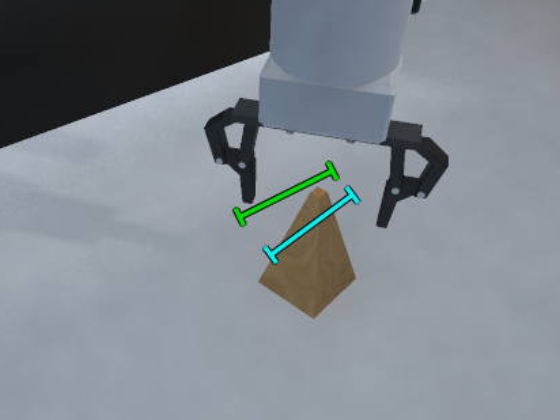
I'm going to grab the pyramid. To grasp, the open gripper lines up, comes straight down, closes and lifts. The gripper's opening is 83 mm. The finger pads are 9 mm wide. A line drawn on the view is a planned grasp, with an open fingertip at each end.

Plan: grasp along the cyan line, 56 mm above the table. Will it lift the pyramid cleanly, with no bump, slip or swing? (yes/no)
yes
